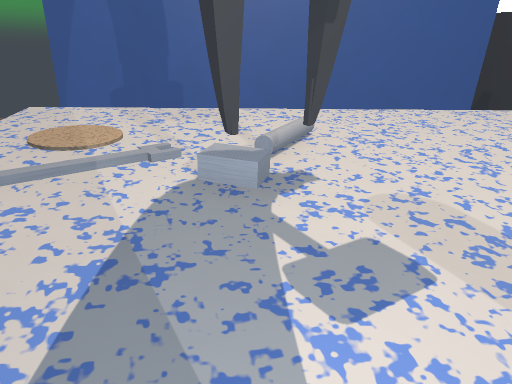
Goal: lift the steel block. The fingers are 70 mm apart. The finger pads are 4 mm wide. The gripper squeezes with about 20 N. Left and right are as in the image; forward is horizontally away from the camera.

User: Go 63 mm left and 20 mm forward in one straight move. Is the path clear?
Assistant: Yes
